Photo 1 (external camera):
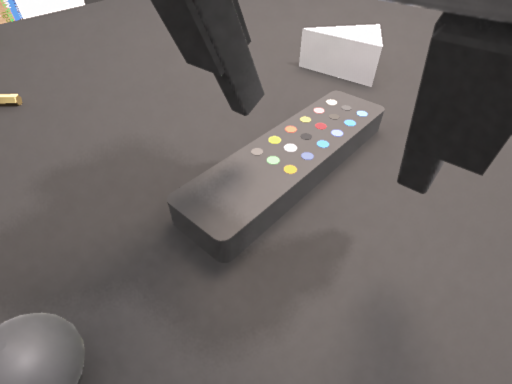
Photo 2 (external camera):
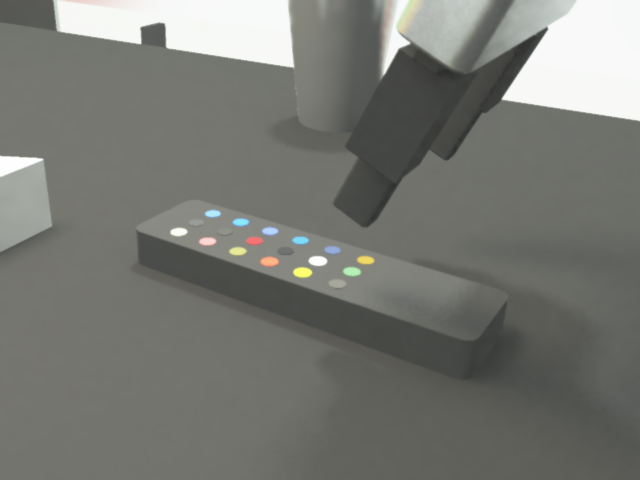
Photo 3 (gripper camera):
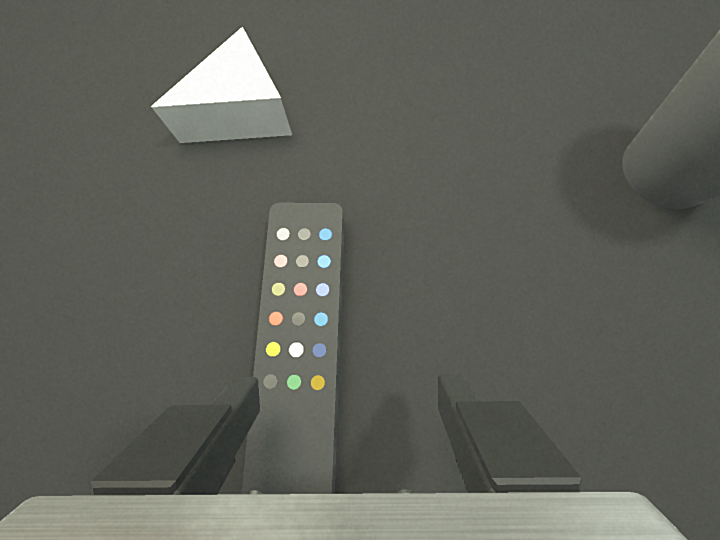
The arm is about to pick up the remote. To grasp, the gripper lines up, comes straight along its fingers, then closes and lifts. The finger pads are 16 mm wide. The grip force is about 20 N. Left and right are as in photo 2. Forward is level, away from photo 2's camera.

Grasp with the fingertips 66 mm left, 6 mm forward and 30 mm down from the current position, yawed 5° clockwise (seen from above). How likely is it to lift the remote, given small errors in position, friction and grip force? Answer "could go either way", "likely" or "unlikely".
unlikely
